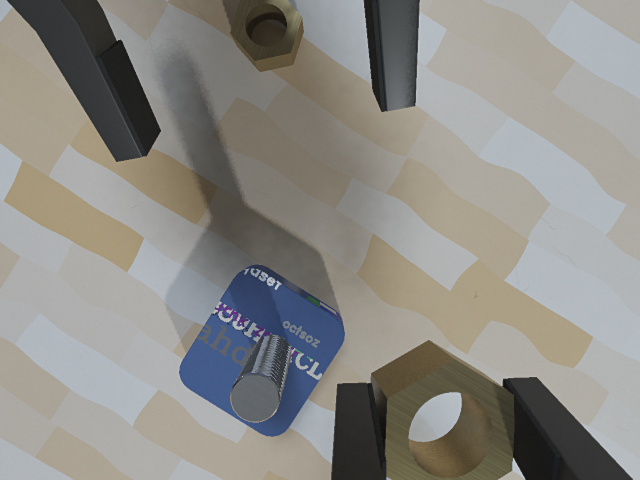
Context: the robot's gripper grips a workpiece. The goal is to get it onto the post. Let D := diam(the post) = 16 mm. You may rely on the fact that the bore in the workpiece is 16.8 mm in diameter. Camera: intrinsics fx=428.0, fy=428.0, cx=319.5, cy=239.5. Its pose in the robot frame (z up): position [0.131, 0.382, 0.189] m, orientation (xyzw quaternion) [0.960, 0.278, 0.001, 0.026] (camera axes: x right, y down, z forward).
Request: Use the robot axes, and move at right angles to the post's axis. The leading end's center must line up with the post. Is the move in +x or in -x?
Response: -x

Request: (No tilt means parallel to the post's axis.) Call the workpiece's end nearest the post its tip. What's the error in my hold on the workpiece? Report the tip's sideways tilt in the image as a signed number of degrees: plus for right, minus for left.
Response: -7°

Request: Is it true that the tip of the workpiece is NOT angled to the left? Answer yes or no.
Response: no

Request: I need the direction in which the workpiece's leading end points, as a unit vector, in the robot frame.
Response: [-0.10, -0.07, -0.99]

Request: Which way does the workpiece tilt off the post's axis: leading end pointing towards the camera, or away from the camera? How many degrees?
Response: 0°

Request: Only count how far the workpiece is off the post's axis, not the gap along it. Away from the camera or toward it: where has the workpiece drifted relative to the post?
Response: Toward it

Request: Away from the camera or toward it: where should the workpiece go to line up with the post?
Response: Away from it

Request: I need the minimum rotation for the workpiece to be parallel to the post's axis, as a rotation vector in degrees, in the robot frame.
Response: [4, -6, 0]

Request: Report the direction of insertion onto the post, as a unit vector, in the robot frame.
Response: [0.00, 0.00, -1.00]

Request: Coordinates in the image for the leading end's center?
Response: (425, 405)

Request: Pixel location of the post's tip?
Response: (254, 398)

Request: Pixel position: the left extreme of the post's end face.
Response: (231, 398)

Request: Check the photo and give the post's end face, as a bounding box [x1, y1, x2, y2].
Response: [231, 375, 278, 421]

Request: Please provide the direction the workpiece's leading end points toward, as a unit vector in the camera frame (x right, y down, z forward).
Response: [-0.11, -0.05, 0.99]

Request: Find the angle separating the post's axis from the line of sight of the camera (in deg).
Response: 25°

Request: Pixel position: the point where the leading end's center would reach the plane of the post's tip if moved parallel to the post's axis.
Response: (399, 355)

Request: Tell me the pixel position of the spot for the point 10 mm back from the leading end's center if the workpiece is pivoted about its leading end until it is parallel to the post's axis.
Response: (437, 426)

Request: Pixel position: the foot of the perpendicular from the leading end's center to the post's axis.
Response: (229, 462)

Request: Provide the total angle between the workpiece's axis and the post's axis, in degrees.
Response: 7°
